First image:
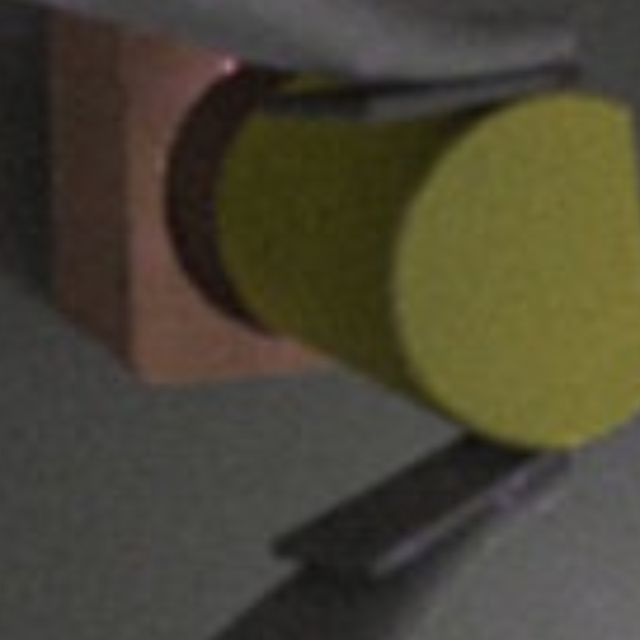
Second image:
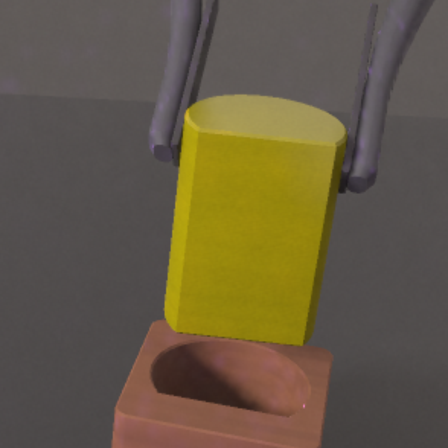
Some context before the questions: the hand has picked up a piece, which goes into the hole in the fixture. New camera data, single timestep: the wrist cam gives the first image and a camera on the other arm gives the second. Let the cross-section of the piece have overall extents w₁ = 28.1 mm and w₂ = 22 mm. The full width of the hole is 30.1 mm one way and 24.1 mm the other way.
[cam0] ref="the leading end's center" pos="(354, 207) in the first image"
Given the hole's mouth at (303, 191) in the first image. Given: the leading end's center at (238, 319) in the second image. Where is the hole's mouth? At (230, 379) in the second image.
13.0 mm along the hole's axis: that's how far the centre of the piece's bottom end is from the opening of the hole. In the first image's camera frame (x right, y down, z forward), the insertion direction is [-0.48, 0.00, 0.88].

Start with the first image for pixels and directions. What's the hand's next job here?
Turn the piece 8° clockwise, as seen from its tail end. Then push it straight in.
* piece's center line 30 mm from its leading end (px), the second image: (259, 170)
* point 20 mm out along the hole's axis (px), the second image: (243, 286)
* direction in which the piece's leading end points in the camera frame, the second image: [-0.10, 0.89, 0.44]
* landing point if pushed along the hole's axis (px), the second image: (230, 379)
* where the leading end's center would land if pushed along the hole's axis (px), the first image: (303, 191)

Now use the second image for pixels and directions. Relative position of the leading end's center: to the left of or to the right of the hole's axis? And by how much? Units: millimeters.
0.0 mm
